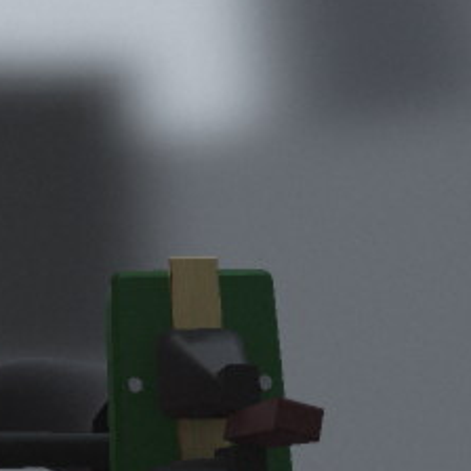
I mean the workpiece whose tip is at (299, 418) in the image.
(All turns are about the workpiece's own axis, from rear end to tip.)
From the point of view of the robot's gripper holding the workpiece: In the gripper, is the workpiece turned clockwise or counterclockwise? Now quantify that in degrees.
16 deg counterclockwise
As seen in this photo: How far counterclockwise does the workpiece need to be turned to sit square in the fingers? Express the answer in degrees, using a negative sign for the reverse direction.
16
